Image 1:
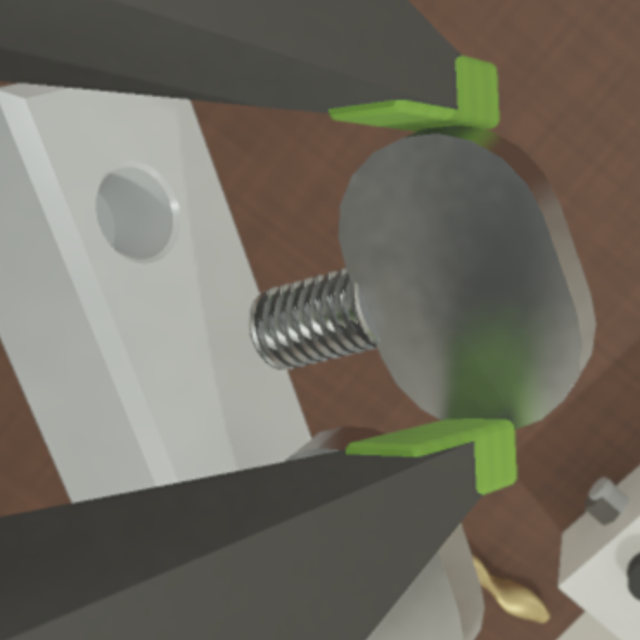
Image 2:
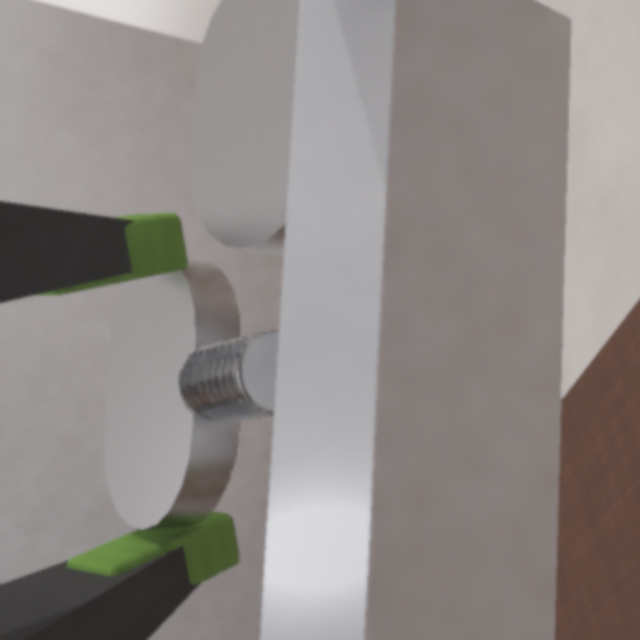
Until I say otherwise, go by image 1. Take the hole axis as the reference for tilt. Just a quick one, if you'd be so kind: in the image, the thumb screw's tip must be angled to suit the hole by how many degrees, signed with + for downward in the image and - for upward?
-5°

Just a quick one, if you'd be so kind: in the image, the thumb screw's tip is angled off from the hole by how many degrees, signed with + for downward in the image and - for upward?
+5°

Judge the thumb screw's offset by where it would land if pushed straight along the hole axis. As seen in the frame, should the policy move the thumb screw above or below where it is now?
Above

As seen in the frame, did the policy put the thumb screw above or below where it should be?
Below

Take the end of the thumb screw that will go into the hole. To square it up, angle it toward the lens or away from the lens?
Away from the lens

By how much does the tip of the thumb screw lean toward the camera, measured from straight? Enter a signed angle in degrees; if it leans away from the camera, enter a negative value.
6°

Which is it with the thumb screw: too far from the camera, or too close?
Too far from the camera, 4.0 mm.

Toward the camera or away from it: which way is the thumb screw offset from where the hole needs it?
Away

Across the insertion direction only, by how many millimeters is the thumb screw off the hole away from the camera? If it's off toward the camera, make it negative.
+4.0 mm
